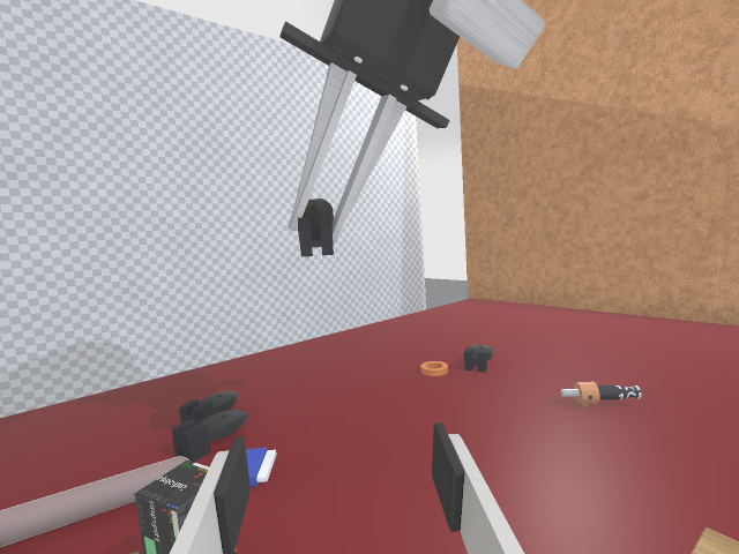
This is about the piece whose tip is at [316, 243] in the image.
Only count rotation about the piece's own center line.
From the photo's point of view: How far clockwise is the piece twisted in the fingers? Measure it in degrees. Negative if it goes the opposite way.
-28

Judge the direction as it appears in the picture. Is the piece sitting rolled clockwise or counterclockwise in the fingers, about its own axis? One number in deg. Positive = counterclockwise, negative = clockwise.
+28

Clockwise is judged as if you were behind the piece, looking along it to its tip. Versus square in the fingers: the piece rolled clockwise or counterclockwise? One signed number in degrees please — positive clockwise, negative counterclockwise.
+28

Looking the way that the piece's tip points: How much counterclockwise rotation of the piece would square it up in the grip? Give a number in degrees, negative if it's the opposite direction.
+28
